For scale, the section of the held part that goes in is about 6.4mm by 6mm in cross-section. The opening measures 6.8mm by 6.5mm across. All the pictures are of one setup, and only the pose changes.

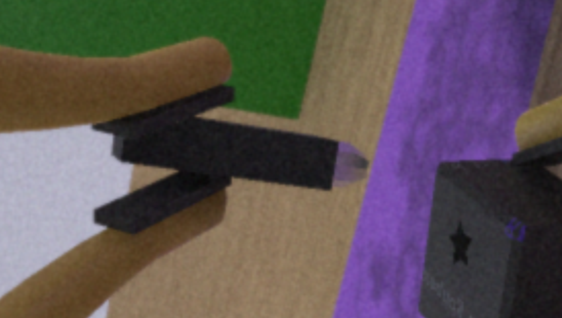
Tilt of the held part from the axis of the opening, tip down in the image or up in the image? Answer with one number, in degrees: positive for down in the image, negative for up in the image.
10
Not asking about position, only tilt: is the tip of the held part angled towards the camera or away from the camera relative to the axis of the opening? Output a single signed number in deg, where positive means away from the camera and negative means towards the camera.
0
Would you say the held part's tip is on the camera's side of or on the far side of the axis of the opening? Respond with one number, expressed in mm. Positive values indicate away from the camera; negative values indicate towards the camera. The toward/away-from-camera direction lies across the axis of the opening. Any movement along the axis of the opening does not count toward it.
4
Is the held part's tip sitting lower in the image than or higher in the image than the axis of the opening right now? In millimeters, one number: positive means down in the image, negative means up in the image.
-11
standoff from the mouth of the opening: 12 mm

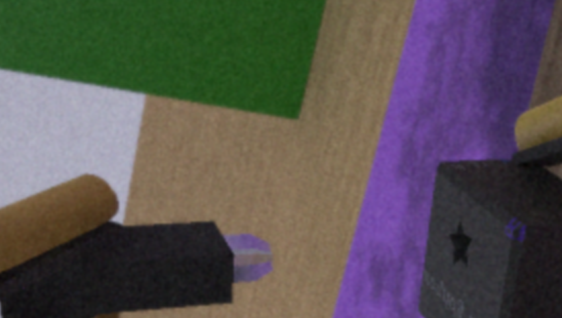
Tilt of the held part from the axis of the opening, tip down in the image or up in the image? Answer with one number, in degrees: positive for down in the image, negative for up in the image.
0
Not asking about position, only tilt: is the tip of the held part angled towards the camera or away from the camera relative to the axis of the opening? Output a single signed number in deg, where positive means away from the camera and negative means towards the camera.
0
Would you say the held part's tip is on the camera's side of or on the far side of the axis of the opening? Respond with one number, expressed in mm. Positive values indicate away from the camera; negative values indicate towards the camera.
0
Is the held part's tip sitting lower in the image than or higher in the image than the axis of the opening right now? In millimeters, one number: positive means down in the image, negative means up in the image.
0
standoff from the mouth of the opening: 28 mm

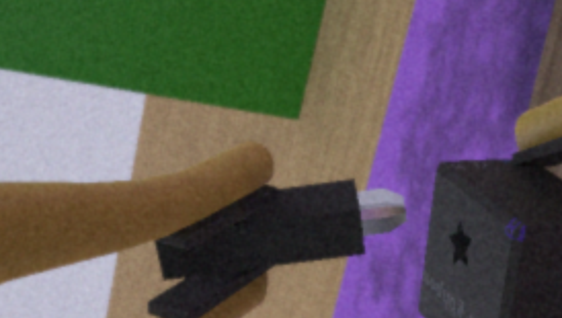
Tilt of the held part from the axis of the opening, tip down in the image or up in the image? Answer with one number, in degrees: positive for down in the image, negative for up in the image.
-4
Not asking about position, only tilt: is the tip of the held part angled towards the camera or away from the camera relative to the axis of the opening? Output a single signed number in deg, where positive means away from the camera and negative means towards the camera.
-20
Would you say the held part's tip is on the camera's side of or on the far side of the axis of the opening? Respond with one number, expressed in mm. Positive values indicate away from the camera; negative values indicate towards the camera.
2
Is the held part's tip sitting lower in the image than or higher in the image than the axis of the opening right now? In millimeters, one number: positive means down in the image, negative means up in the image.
-5
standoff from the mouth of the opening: 7 mm

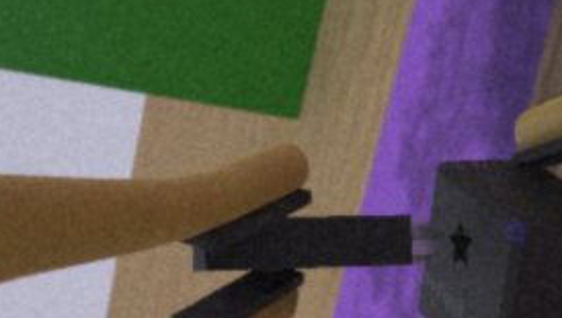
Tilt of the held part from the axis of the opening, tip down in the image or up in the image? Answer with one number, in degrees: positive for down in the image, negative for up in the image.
2
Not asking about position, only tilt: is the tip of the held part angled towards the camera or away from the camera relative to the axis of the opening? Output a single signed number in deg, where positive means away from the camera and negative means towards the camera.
-3
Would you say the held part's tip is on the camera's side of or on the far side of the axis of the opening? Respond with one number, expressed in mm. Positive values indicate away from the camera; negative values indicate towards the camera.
2
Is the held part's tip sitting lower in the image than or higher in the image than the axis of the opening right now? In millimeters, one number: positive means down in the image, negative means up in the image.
-1
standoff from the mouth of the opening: 2 mm

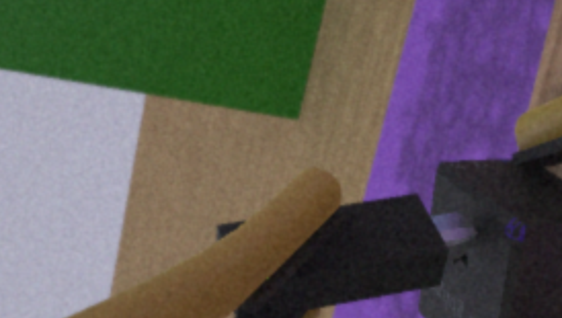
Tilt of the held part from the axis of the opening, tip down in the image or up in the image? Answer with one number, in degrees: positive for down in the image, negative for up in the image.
-6
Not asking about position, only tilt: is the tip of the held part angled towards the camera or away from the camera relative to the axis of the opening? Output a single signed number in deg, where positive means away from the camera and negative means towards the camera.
-3
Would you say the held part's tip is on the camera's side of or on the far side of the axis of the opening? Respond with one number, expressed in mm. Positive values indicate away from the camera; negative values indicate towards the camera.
-4
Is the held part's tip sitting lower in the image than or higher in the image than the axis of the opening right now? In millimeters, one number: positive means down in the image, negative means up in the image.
-2
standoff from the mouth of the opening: 0 mm

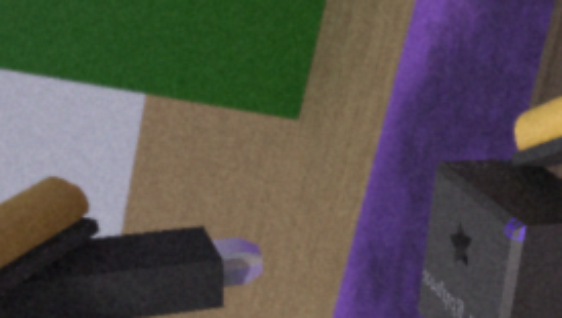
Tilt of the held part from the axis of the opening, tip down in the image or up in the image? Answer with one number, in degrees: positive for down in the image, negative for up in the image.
-3
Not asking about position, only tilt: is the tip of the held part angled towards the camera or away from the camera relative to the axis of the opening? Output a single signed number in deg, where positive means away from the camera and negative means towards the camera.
-1
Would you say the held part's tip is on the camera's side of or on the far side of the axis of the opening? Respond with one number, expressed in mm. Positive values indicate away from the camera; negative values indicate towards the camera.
2
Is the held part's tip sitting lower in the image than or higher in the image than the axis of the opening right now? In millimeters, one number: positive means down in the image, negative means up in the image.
0
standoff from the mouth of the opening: 29 mm

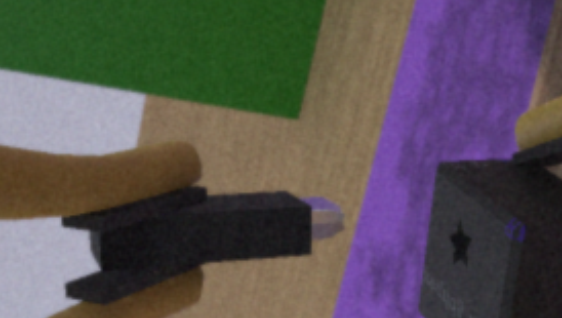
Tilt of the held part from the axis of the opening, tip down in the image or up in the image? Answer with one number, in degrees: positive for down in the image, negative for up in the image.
0
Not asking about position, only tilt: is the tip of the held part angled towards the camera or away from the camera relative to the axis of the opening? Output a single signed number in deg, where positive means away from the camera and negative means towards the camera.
0
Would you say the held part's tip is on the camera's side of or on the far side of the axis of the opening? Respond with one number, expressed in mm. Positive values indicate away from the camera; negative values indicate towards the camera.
6
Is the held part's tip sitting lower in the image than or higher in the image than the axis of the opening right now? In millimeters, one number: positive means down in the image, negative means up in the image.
-5
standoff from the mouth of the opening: 16 mm
